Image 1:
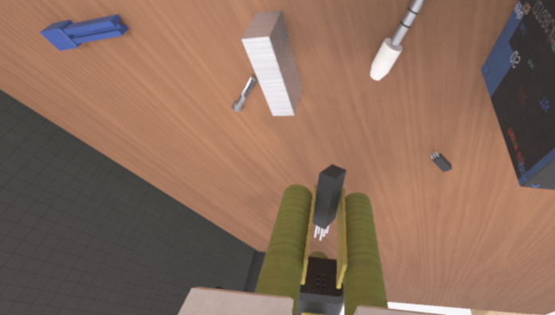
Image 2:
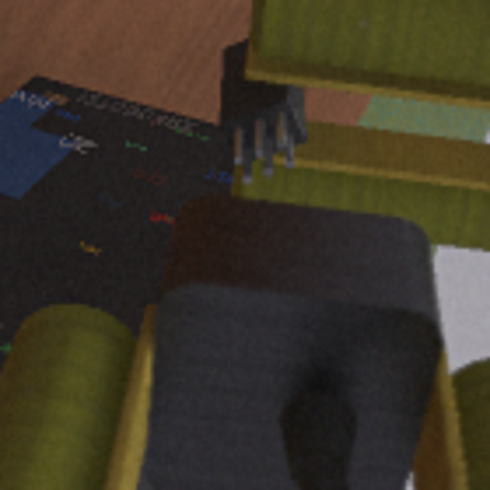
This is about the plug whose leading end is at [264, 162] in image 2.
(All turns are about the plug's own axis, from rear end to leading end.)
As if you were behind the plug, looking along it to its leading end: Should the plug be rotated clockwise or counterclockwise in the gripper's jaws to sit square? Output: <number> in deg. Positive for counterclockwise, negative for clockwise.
29
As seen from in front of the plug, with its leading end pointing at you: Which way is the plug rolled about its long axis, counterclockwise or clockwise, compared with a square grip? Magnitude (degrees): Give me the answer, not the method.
29° counterclockwise
